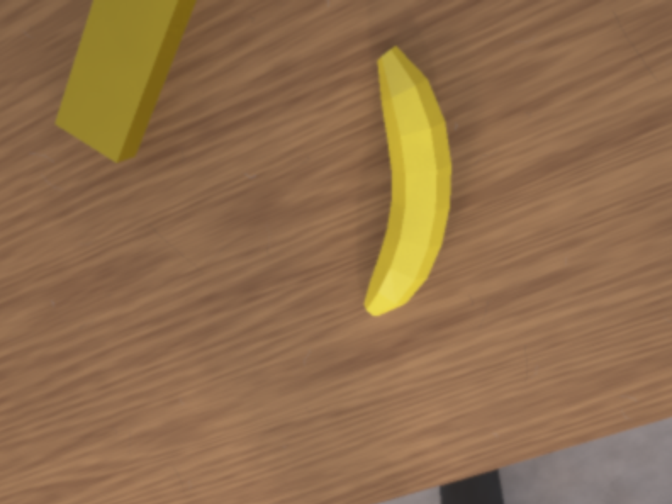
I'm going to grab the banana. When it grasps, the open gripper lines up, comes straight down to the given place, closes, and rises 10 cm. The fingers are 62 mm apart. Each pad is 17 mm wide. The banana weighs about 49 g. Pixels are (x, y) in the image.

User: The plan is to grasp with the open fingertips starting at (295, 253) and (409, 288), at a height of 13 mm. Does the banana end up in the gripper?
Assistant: No
